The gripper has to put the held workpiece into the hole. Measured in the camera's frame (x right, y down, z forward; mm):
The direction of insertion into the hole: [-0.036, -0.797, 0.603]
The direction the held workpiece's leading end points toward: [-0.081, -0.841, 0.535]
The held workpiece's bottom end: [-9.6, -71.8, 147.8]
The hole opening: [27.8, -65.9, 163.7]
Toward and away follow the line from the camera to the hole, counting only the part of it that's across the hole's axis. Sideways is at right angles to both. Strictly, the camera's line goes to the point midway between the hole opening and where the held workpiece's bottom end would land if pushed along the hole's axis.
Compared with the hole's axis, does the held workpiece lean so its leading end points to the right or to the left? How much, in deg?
2° left
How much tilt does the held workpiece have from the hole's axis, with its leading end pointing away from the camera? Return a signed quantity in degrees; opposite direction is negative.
-5
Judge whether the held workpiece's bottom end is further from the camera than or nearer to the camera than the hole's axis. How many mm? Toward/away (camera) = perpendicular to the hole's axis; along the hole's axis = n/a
23 mm nearer
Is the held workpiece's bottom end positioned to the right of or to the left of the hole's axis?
left
